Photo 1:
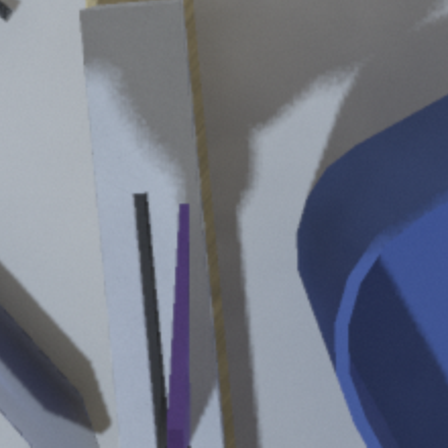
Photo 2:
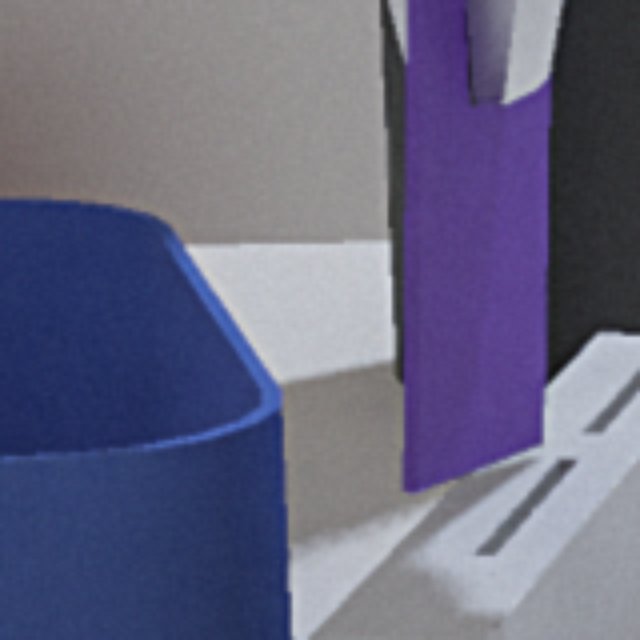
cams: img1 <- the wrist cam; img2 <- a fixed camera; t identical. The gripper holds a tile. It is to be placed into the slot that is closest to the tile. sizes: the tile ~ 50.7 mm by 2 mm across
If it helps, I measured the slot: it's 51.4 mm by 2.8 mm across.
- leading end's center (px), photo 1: (184, 328)
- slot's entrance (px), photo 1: (152, 321)
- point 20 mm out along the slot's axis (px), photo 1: (147, 366)
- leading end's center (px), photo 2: (476, 468)
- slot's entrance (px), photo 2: (527, 504)
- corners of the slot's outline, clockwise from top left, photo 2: (558, 457), (579, 457), (492, 556), (470, 555)
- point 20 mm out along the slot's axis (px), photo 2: (522, 352)
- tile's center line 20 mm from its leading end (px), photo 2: (478, 313)
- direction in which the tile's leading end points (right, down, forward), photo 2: [-0.04, 0.98, 0.20]
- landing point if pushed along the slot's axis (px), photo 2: (477, 502)
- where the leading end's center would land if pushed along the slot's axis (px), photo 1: (184, 319)
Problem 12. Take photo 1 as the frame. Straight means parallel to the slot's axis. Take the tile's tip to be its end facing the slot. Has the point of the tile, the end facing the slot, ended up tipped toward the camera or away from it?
Toward the camera
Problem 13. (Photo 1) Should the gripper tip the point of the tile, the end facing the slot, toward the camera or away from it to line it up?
Away from it
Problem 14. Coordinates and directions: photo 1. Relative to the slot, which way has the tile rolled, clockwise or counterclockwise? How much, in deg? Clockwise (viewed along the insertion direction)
5.4° clockwise
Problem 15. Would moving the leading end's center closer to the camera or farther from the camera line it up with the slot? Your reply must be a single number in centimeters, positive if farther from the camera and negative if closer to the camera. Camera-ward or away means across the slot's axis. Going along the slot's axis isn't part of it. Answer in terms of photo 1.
0.1
